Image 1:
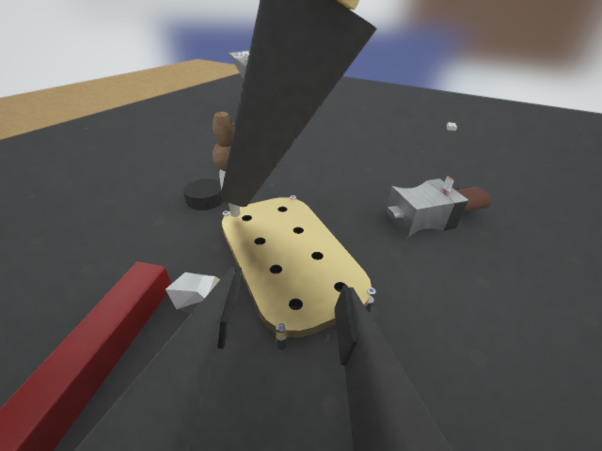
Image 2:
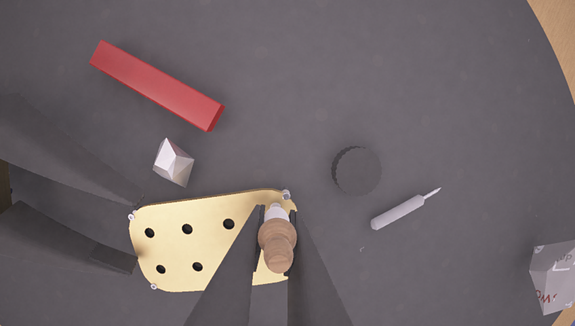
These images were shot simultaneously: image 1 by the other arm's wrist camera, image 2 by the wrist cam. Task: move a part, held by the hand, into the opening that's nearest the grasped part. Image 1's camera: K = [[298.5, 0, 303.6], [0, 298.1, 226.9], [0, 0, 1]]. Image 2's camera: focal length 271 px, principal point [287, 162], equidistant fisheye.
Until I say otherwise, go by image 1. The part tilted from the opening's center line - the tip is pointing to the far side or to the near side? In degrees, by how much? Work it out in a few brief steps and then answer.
If it were straight, the part would be seen about 55° from end-on
It's seen about 53° from end-on
Its rear end leans 55 - 53 = 2° to the near side, so its tip points to the far side
Final answer: far side, 2°
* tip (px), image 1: [235, 214]
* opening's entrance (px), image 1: [246, 218]
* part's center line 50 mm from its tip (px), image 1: [225, 142]
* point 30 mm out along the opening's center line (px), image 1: [242, 178]
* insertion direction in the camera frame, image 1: [-0.03, 0.78, 0.62]
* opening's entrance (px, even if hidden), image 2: [272, 217]
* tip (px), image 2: [275, 208]
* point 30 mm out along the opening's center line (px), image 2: [274, 238]
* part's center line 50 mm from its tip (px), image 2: [277, 245]
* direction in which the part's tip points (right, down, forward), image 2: [-0.06, -0.13, 0.99]
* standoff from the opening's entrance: 3.3 mm
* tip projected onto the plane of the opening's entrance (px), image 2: [275, 206]
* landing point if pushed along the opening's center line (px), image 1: [236, 218]
